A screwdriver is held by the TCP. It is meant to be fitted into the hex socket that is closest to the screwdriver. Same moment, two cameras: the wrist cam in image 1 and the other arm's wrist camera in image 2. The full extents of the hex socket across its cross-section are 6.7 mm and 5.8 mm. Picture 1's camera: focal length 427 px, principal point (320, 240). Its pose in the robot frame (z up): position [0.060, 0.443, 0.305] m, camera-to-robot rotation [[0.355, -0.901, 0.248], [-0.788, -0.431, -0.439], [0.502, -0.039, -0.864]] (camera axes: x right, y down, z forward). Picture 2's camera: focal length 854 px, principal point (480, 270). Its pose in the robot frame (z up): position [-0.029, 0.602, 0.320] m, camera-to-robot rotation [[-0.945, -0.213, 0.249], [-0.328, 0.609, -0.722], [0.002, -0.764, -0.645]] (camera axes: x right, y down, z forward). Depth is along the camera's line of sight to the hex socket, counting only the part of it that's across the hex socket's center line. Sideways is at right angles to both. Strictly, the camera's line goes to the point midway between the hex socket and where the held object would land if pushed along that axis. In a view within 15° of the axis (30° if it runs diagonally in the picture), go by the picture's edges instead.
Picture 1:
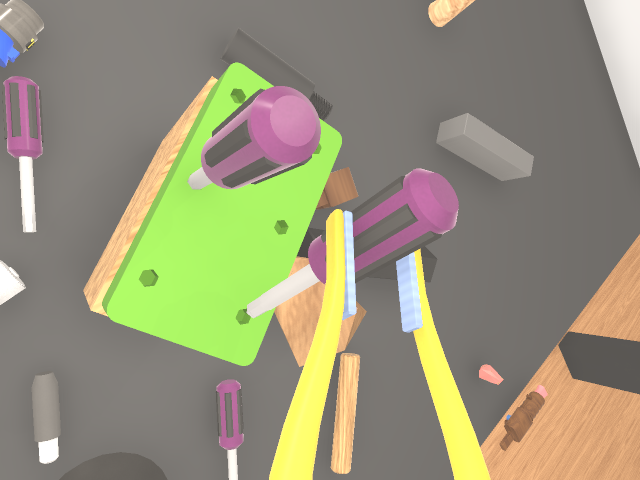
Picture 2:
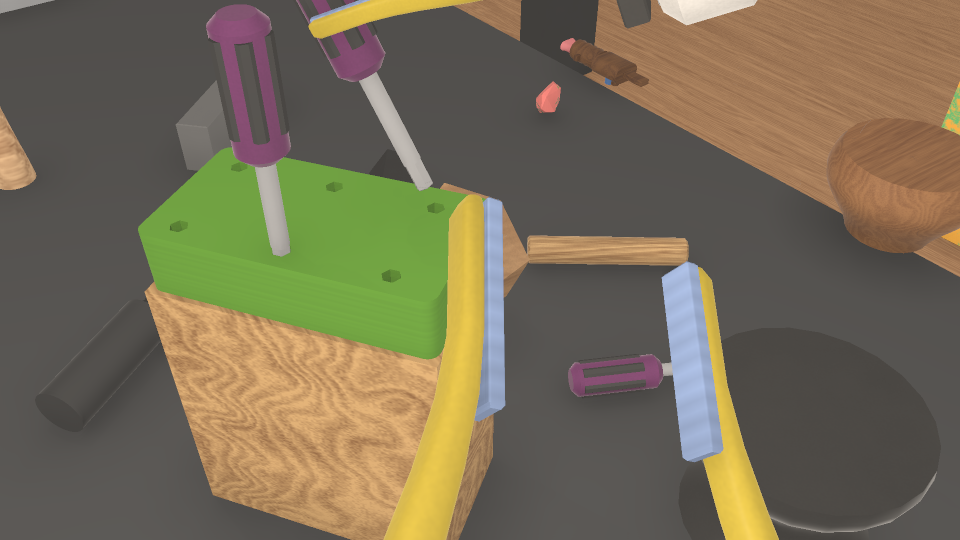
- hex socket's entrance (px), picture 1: (243, 316)
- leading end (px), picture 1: (252, 310)
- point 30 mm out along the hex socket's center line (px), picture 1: (275, 327)
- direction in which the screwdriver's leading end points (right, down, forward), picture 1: [-0.61, 0.42, 0.67]
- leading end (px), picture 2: (425, 186)
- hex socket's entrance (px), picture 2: (435, 208)
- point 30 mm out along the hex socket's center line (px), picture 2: (432, 132)
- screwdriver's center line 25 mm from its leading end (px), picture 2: (391, 122)
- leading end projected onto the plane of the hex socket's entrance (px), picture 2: (426, 208)
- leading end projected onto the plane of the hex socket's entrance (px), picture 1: (244, 308)
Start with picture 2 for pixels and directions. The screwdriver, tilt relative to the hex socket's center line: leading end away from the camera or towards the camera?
towards
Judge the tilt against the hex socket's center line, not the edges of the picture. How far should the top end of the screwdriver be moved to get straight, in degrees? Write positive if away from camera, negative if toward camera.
-11°
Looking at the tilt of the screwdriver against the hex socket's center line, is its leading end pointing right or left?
right
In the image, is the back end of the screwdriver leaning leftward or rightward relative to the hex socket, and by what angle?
Leftward, 23°
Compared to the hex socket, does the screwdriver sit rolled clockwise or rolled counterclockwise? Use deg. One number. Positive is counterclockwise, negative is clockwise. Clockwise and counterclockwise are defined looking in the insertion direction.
12
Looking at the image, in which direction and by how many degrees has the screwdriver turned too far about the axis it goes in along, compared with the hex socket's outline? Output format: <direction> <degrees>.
counterclockwise 12
